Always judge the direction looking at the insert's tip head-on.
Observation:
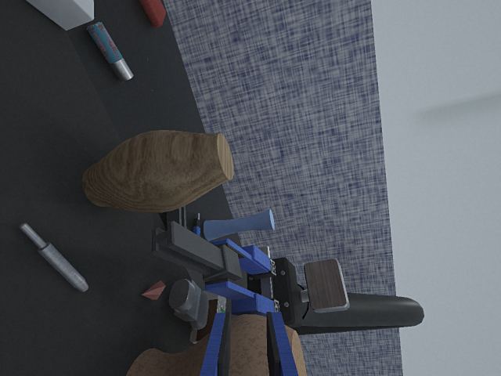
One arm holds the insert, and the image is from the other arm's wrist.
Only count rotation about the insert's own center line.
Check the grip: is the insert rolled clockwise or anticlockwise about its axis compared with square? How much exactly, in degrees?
10° anticlockwise
